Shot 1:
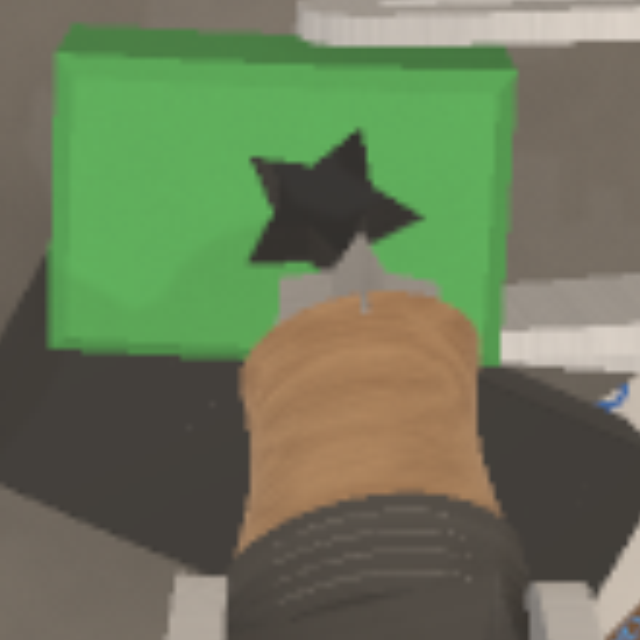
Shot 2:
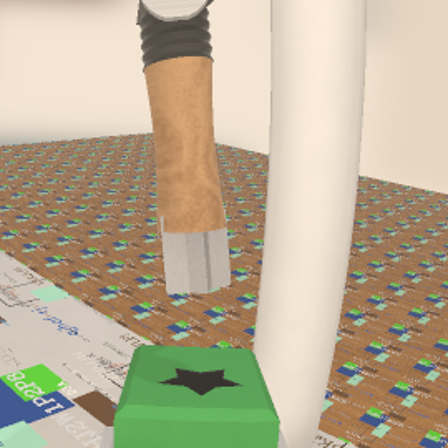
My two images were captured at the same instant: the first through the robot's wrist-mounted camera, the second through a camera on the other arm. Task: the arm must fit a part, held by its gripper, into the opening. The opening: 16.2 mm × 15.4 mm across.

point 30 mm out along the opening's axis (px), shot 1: [331, 319]
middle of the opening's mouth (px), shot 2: [200, 380]
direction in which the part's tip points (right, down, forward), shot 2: [0.08, 0.99, -0.12]
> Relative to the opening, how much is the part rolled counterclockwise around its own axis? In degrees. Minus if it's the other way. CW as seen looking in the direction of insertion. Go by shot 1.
18
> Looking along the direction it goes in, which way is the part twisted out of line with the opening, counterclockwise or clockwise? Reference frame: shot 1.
It's twisted 18° counterclockwise out of line.
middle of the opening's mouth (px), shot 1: [326, 214]
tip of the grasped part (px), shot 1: [357, 301]
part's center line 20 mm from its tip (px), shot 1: [362, 415]
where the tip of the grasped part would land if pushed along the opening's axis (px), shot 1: [351, 234]
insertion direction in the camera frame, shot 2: [-0.04, 0.99, -0.12]
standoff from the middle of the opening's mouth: 20 mm
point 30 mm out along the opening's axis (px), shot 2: [207, 234]
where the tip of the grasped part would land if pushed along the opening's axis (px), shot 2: [191, 383]
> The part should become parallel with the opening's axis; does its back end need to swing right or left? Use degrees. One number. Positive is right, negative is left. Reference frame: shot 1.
1
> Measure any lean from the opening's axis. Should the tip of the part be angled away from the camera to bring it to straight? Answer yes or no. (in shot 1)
yes
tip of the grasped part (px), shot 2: [195, 288]
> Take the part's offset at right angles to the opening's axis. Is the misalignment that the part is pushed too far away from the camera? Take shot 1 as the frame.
Yes
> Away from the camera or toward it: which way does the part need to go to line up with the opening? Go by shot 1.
toward
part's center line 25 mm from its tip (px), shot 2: [185, 159]
